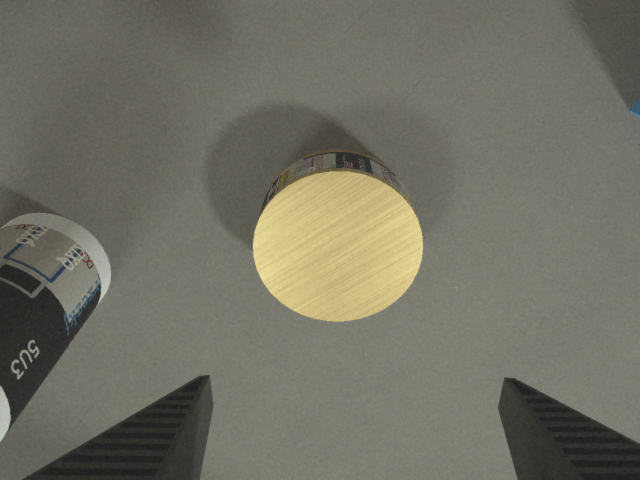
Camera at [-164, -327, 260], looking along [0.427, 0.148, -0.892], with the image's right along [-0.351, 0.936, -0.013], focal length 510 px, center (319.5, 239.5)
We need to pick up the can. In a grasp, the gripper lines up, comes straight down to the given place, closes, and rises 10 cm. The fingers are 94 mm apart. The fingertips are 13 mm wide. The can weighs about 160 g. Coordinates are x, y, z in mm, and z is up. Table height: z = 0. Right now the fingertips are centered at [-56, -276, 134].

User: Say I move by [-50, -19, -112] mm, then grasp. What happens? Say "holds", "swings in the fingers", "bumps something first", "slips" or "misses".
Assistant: misses

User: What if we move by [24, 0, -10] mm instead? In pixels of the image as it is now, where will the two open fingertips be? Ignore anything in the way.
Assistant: [199, 418] and [459, 420]

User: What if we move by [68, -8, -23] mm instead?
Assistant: [162, 459] and [385, 462]
